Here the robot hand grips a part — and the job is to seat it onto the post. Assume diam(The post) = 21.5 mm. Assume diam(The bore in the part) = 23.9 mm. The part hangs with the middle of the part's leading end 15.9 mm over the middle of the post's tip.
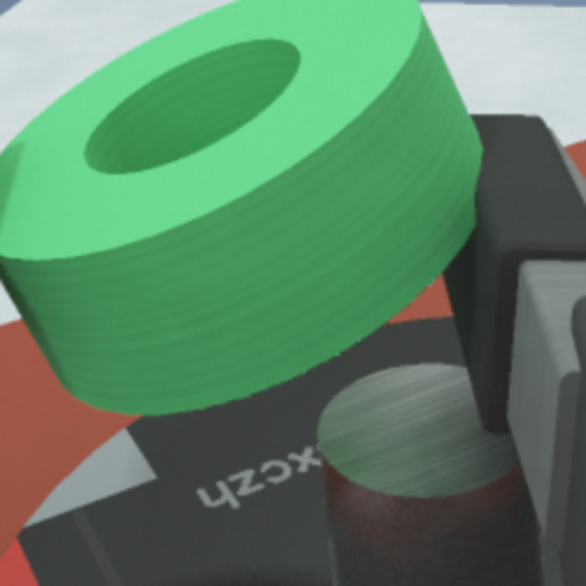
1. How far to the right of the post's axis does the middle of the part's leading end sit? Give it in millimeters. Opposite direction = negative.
-14
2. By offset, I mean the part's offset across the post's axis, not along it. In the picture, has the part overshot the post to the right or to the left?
It has overshot to the left.
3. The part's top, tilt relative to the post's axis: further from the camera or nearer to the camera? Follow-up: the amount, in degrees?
Nearer, 1 degree
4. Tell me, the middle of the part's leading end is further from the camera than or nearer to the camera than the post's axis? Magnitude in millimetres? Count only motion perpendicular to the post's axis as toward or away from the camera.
Further, 10 mm
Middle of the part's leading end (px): (266, 248)
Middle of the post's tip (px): (425, 426)
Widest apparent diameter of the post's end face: 217 px
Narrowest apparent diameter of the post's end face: 132 px
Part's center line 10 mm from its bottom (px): (225, 168)
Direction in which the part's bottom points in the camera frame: [0.42, 0.86, 0.29]
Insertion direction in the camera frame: [0.11, 0.95, 0.30]
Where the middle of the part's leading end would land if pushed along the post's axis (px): (281, 380)
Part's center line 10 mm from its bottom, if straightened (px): (256, 160)
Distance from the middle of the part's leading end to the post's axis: 17 mm
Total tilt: 19 degrees
